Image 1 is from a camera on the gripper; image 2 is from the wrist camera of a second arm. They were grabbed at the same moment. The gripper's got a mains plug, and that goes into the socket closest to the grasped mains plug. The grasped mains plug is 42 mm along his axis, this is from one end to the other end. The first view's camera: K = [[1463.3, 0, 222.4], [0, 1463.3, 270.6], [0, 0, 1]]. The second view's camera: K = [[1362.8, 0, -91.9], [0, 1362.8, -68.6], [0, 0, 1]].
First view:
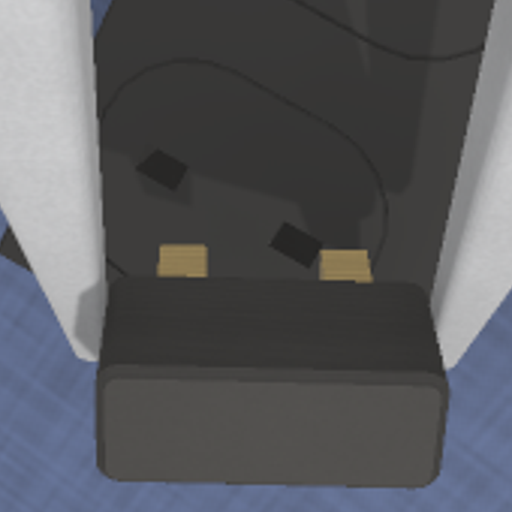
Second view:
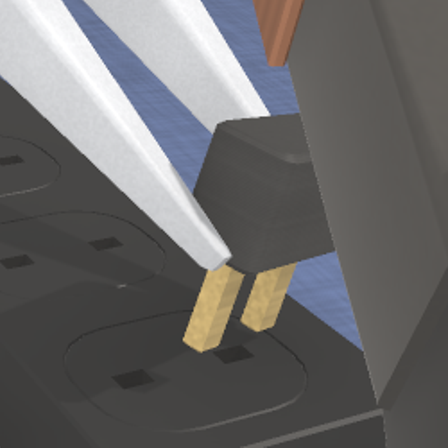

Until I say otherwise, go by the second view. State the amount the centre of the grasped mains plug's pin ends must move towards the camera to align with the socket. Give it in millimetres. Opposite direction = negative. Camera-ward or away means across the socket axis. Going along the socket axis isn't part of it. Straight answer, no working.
3
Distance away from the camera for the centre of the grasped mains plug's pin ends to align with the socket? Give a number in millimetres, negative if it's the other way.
-3
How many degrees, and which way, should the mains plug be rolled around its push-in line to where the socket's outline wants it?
24° clockwise.
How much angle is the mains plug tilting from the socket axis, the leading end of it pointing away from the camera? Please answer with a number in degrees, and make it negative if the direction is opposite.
-8
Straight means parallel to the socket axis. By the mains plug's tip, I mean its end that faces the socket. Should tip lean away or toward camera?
away
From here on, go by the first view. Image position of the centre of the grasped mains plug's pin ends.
(262, 258)
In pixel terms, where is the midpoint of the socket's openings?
(228, 205)
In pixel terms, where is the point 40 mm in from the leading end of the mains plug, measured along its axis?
(270, 425)
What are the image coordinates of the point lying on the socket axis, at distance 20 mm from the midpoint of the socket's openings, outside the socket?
(191, 249)
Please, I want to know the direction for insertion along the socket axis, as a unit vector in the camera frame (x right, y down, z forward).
[0.24, -0.32, 0.92]
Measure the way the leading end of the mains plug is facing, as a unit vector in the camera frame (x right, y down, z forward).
[0.00, -0.48, 0.88]
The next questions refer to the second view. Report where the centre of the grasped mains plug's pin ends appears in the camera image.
(228, 335)
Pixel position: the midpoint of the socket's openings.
(184, 366)
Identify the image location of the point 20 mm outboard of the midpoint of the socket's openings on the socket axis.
(190, 270)
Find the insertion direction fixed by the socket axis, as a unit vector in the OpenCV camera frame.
[0.00, 0.97, 0.25]
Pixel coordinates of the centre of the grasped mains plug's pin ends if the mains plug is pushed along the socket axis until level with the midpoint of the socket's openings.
(226, 363)
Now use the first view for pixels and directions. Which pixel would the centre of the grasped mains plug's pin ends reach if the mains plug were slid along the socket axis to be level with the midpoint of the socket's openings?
(271, 246)
